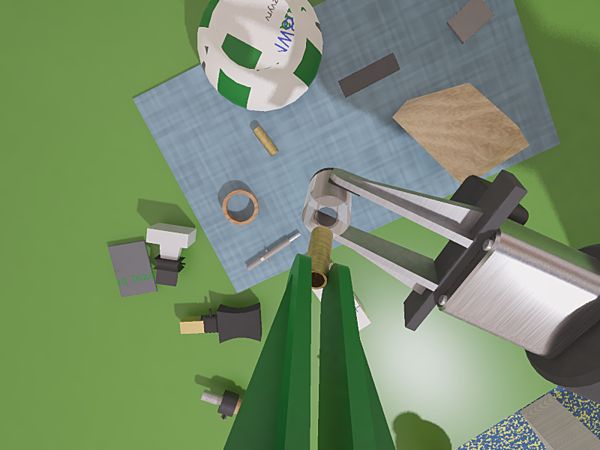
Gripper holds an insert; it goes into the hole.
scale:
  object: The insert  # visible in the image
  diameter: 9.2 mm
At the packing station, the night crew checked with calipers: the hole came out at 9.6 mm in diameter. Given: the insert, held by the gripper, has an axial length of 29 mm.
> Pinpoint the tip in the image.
(322, 235)

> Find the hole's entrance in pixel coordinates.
(326, 217)

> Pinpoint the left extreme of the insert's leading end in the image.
(311, 233)

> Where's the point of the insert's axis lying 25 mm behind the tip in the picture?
(315, 273)

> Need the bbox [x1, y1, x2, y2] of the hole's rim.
[315, 208, 337, 227]

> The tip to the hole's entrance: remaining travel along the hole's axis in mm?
7.5 mm

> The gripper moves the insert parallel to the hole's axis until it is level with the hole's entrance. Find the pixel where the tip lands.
(323, 226)

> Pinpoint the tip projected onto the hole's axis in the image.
(325, 226)

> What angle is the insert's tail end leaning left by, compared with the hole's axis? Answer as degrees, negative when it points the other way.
0.7

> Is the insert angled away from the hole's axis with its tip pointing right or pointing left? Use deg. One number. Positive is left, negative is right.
-0.7

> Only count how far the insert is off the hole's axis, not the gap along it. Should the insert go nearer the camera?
Yes

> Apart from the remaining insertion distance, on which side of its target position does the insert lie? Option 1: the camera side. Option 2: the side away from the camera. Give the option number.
2

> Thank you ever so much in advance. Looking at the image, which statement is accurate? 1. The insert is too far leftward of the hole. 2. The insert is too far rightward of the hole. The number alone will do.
1

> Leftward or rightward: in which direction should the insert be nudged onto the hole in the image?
Rightward

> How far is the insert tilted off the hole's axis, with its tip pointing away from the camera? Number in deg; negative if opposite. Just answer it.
-1.4

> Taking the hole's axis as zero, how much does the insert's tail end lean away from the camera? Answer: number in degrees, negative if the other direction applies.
1.4
